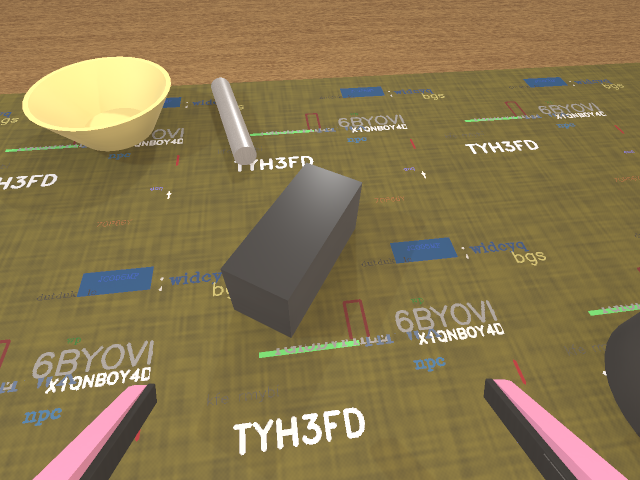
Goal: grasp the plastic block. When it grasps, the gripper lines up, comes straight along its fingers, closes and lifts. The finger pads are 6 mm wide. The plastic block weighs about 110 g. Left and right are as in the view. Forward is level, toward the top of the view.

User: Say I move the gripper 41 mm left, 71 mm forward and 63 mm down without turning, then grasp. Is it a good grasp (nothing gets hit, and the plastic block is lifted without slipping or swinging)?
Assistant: No
